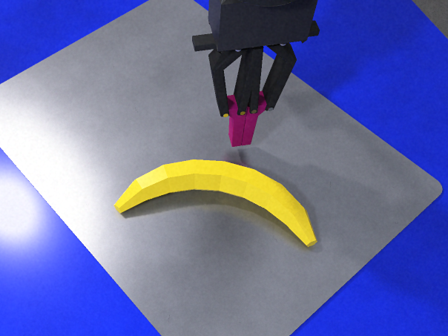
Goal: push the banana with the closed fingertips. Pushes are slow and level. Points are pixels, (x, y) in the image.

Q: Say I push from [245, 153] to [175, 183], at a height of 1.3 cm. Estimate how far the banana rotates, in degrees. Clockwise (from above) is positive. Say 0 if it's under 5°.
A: -20
